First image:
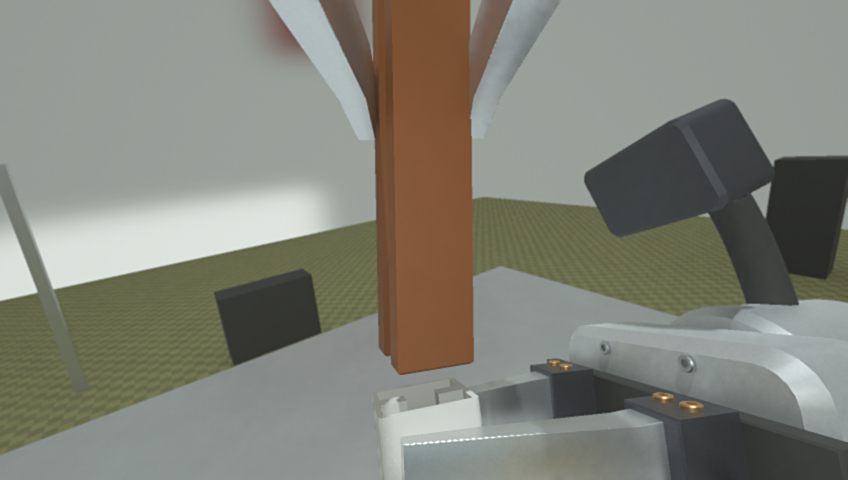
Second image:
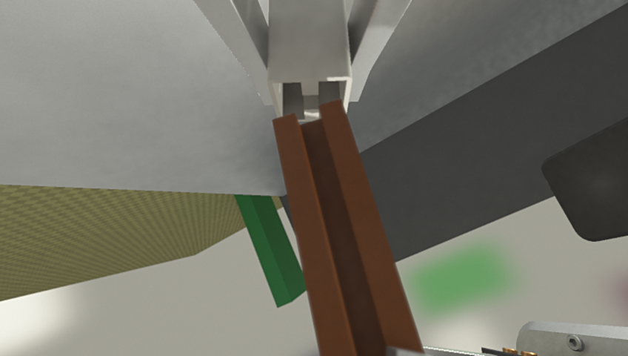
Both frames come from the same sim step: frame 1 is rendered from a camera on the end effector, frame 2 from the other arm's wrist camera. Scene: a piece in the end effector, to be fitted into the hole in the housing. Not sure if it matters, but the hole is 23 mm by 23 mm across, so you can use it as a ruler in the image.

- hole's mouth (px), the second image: [310, 102]

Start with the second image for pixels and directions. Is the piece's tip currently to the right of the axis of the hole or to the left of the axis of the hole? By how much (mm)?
0 mm
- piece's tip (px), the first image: [423, 356]
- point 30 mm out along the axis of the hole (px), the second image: [313, 185]

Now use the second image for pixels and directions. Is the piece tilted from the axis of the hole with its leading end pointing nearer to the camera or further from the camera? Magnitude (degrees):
further, 4.7°

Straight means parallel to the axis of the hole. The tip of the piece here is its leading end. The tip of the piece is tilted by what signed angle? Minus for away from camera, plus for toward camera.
-4.7°
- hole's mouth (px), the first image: [420, 394]

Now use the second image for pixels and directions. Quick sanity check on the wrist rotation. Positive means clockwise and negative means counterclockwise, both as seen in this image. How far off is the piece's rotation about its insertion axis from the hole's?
-8.1°

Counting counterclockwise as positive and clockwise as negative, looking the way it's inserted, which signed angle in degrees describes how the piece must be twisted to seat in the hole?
-8.1°
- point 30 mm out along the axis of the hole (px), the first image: [407, 288]

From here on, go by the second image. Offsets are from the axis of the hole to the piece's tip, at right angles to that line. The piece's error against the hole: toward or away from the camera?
Toward

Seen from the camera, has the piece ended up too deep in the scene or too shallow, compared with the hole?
Too shallow

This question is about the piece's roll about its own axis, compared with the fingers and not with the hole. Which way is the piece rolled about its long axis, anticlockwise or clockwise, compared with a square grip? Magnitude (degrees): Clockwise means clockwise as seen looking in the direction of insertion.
anticlockwise, 20.5°
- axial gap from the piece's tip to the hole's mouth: 10 mm
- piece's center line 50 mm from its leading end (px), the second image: [354, 285]
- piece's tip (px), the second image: [312, 125]
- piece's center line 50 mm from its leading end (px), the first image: [420, 181]
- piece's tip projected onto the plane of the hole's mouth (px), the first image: [428, 393]
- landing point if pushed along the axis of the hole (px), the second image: [311, 99]

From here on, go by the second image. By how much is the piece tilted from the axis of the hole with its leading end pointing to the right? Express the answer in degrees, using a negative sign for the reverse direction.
-11.1
